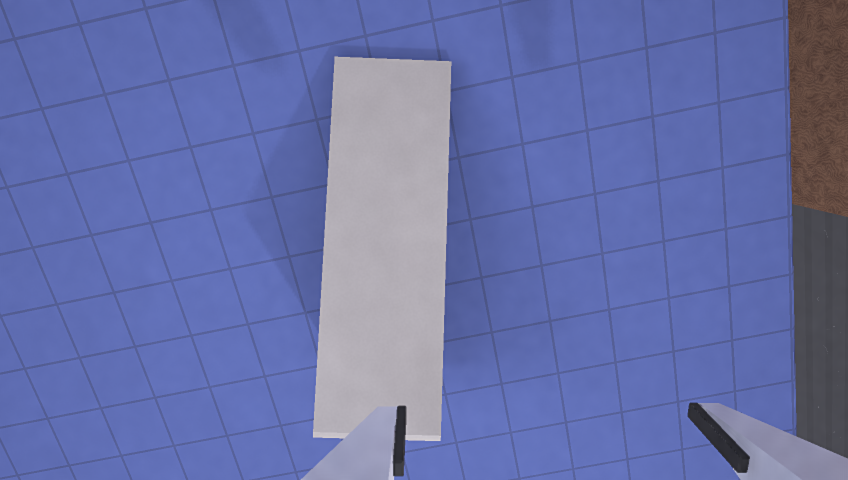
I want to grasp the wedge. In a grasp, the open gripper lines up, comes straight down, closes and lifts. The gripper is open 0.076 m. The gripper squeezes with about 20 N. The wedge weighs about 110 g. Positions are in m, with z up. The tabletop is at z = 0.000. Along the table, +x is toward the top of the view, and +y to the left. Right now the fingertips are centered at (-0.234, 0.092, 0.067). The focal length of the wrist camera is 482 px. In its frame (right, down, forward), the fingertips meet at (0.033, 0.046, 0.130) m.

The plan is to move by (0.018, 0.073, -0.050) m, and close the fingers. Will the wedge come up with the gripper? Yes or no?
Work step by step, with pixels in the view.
Open fingertips: (209, 285) and (419, 283)
Their height above the table: 0.017 m
Way in: a finger hits the wedge at (421, 303).
Answer: No

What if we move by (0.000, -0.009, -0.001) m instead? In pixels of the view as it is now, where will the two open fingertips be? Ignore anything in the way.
(439, 410) and (718, 407)

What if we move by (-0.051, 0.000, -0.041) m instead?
(410, 466) and (610, 464)

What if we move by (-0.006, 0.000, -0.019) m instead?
(408, 393) and (652, 391)

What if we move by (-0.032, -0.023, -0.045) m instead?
(472, 415) and (673, 413)

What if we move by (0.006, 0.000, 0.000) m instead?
(406, 391) and (690, 388)

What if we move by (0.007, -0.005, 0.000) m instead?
(426, 387) and (711, 384)

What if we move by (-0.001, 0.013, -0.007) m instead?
(361, 400) and (628, 398)
